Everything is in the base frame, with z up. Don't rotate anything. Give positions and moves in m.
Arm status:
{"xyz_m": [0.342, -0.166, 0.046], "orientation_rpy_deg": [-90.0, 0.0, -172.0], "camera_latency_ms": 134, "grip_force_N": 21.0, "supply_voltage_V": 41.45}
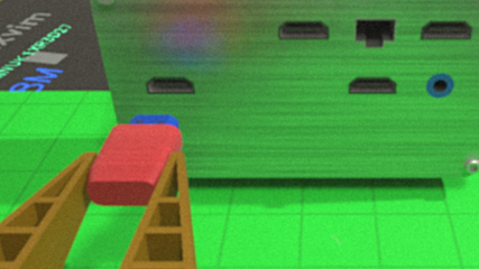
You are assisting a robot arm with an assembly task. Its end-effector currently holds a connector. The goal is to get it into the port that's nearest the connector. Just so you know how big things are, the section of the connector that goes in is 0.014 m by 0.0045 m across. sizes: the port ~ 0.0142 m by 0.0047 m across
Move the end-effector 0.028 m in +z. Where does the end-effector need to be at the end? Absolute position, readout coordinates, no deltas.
[0.342, -0.166, 0.074]
